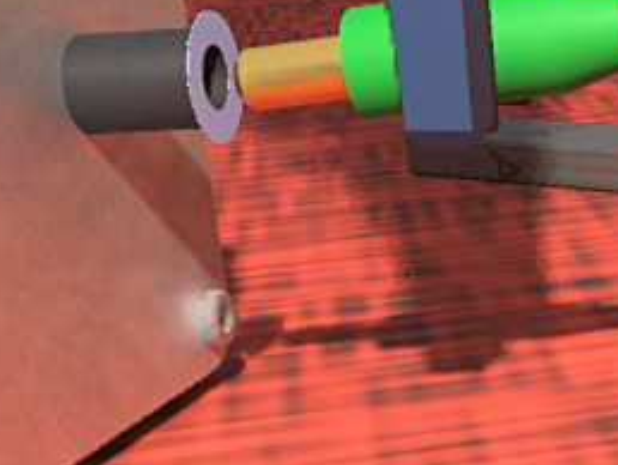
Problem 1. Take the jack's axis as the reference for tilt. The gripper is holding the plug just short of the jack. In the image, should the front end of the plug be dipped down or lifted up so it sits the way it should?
up

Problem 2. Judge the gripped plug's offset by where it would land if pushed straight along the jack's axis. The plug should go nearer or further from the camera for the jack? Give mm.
Further, 1 mm.
